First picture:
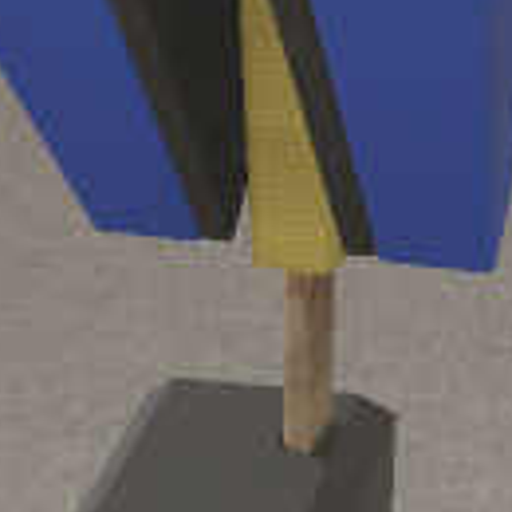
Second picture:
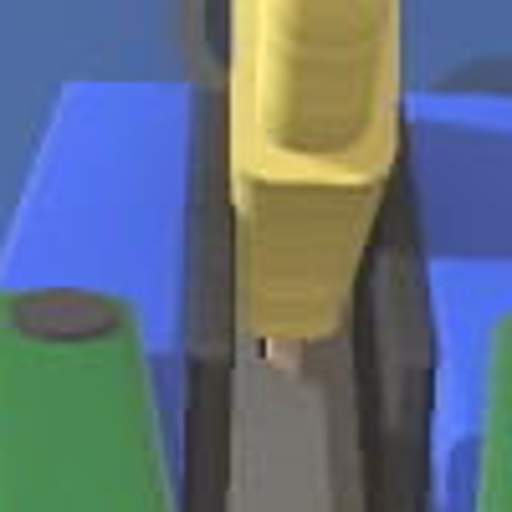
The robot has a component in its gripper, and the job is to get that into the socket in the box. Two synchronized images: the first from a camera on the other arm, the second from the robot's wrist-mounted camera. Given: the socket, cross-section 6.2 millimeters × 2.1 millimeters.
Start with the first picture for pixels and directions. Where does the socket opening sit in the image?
(301, 433)
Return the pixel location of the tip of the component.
(306, 433)
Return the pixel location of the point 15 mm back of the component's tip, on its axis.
(309, 204)
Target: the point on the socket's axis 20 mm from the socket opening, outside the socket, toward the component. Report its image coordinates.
(310, 119)
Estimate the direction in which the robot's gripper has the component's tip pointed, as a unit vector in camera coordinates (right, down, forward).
[0.03, 0.85, 0.53]
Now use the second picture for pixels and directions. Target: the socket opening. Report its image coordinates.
(275, 320)
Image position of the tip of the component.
(283, 327)
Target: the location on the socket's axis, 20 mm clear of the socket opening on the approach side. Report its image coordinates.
(289, 198)
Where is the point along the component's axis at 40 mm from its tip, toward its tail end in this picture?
(312, 82)
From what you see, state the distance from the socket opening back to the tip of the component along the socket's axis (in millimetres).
0.2 mm
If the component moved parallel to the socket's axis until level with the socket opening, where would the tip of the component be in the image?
(283, 328)
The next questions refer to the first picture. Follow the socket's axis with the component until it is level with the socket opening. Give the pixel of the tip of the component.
(306, 437)
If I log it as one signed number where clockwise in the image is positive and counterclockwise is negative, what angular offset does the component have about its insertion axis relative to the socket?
5°
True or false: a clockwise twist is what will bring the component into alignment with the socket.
False
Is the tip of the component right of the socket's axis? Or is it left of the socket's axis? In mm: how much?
right, 0.3 mm
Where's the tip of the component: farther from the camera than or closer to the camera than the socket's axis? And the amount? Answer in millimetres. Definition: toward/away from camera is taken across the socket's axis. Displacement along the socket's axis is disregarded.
closer, 0.6 mm
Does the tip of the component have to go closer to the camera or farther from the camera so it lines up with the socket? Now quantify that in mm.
farther, 0.6 mm
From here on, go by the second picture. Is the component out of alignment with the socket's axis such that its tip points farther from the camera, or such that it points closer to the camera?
farther
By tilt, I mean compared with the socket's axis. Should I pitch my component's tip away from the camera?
No.
